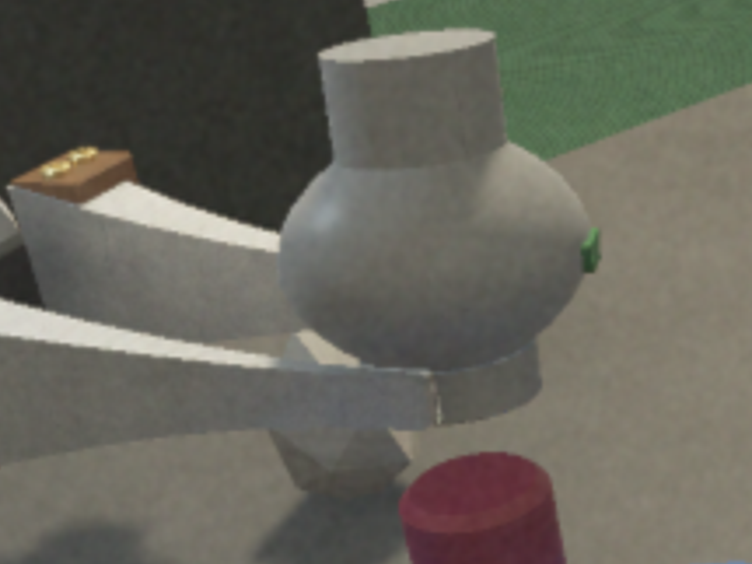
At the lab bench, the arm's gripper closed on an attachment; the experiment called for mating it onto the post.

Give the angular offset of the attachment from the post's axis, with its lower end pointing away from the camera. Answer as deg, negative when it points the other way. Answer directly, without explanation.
-6
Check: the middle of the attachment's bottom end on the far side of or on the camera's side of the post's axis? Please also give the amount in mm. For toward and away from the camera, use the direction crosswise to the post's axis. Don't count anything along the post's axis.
Far side, 16 mm
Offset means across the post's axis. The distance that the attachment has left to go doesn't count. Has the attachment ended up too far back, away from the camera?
Yes
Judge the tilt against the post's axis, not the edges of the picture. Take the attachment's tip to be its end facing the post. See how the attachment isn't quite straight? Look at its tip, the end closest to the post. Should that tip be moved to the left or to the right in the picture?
Right
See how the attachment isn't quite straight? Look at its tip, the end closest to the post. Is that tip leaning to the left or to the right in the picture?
Left
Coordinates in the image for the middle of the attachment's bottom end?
(454,395)
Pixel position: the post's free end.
(472,482)
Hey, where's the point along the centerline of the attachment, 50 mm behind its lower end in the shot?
(412,88)
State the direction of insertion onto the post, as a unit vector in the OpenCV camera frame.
[0.15, 0.88, 0.45]
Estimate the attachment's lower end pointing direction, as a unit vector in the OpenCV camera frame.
[0.10, 0.93, 0.35]
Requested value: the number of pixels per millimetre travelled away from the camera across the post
2.9
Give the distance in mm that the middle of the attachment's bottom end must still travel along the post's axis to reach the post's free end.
8 mm
